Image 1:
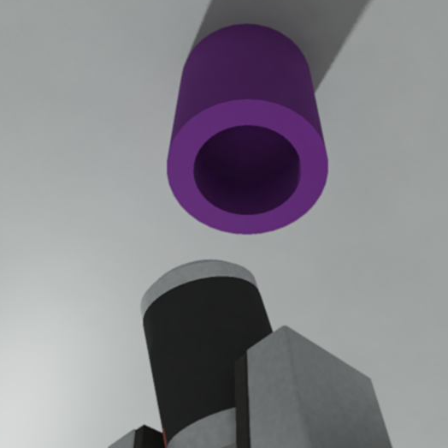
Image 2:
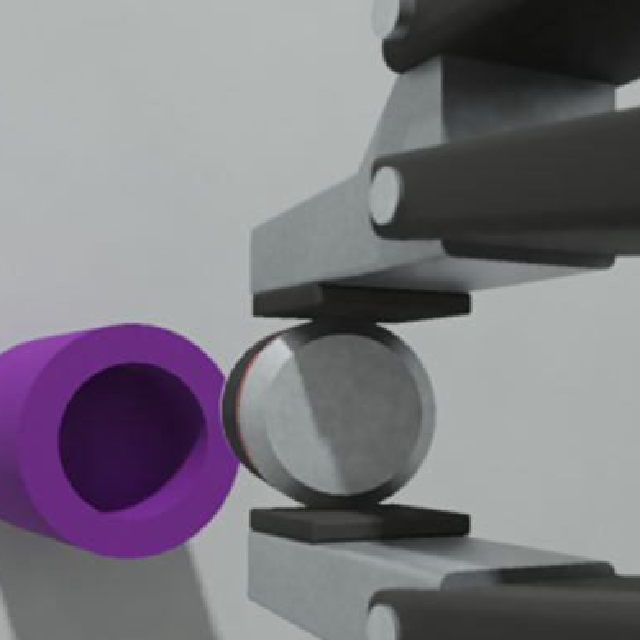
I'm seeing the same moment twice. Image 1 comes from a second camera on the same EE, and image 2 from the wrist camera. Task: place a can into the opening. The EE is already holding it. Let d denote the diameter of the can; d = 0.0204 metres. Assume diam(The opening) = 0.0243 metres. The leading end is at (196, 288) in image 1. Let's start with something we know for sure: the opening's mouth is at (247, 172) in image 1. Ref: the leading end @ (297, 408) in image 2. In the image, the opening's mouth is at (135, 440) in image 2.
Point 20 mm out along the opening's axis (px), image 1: (248, 229)
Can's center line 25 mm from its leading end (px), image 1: (232, 425)
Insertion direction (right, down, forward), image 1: [0.01, -0.62, 0.78]
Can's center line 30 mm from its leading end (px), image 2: (339, 413)
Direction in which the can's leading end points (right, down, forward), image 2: [-0.19, 0.01, 0.98]
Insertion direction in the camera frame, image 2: [-0.50, 0.02, 0.86]
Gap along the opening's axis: 38.3 mm
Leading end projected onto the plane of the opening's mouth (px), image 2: (183, 408)
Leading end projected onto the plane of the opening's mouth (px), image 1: (206, 166)

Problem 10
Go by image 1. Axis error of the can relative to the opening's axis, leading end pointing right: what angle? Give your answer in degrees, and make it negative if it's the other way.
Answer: -15

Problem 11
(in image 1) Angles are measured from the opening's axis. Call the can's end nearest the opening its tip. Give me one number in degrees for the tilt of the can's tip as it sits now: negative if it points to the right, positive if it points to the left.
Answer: +15°

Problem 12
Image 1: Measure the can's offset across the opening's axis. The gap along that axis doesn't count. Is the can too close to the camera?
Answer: Yes.

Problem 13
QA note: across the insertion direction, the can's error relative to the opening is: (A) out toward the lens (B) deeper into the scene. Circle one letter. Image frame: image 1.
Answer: A

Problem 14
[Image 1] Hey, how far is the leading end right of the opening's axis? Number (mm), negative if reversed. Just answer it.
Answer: -9.2

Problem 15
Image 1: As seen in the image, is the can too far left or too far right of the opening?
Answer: Too far left

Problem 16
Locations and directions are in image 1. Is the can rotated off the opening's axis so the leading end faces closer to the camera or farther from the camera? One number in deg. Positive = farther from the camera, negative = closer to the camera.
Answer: -12

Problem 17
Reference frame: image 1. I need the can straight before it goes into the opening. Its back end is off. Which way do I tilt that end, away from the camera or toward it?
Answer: Toward the camera.

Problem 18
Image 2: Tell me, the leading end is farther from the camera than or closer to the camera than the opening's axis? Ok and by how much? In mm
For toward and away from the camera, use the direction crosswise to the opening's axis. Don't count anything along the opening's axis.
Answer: Farther, 7.8 mm

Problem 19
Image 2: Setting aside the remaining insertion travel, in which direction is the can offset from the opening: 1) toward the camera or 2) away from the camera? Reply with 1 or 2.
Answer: 2

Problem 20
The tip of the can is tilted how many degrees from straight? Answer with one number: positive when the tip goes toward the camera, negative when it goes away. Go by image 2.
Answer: -19°
